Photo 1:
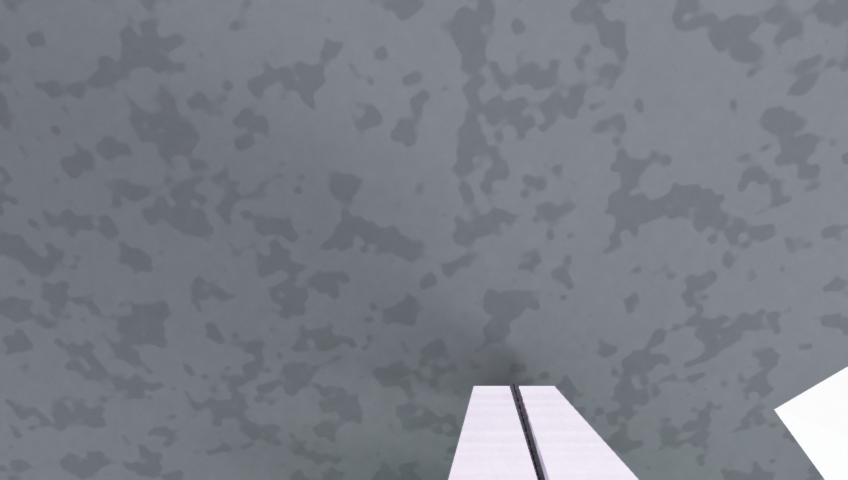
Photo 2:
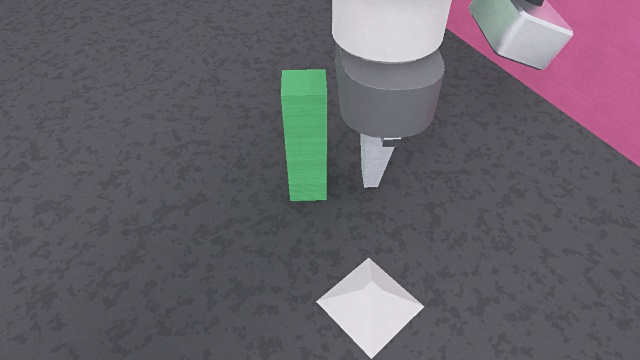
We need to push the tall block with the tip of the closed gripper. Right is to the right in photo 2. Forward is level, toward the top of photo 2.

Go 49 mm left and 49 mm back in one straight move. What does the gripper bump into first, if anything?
The tall block
